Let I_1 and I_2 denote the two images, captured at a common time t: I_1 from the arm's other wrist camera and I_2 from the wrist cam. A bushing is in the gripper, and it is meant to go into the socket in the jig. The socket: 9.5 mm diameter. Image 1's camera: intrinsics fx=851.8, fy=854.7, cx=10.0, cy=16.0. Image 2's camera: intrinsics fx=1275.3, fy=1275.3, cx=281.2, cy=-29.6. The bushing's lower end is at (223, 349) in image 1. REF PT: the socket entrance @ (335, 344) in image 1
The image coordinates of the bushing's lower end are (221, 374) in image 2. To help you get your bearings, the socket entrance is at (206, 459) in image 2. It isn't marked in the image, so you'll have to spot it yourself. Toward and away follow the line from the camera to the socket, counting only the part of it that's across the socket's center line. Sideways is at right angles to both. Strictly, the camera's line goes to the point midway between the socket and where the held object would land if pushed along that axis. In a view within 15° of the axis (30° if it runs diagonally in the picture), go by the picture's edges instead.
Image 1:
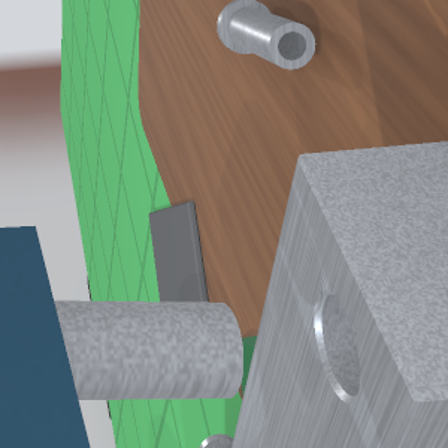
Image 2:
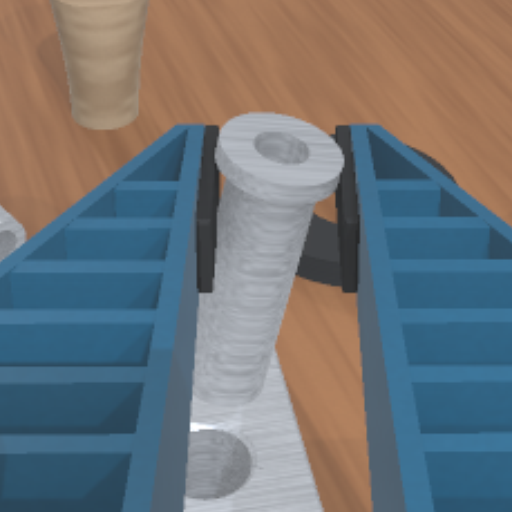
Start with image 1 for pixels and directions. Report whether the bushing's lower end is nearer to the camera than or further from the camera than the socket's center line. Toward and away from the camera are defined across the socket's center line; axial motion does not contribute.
nearer
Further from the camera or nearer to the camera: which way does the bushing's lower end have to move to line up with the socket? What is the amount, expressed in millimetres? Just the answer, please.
1.5 mm further
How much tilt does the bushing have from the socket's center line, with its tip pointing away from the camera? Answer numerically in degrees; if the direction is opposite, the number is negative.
+11
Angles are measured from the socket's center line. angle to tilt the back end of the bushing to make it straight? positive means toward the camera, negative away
-11°
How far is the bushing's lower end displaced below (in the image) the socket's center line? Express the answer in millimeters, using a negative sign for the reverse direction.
-0.6
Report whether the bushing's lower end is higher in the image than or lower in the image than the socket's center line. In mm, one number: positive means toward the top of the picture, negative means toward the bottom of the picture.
+0.6
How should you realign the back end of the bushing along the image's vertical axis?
Tilt it down
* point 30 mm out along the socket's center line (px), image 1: (35, 374)
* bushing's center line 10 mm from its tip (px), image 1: (125, 349)
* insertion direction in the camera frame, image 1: [1.00, -0.08, 0.04]
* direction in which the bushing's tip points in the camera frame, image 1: [0.98, 0.07, 0.18]
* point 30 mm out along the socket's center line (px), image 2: (204, 225)
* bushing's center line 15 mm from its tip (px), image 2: (253, 255)
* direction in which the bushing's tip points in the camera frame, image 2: [-0.22, 0.89, 0.41]
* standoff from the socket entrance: 11.5 mm
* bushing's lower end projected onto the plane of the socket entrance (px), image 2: (221, 458)
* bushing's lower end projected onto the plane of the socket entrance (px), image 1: (339, 338)
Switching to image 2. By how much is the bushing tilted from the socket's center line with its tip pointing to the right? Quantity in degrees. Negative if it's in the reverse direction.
-12
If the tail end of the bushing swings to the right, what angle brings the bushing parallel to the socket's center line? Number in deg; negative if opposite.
-12
